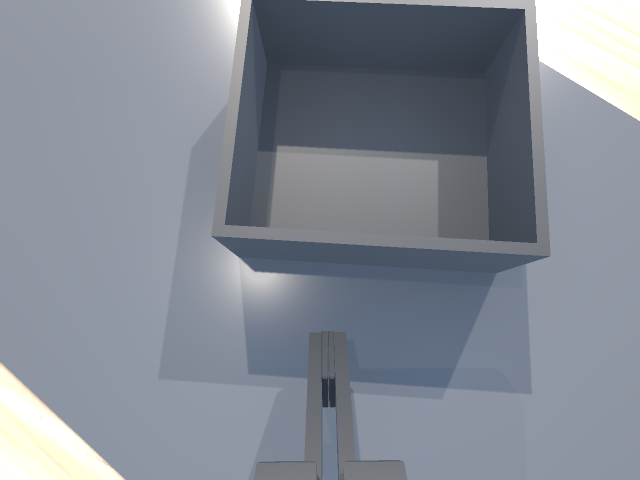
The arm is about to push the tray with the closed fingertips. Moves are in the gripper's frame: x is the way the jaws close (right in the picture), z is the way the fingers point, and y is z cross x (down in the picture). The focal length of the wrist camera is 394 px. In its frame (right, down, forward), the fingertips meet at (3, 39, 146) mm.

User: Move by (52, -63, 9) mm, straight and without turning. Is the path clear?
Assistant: No.

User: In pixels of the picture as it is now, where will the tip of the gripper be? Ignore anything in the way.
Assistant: (491, 170)

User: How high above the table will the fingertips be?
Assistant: 49 mm
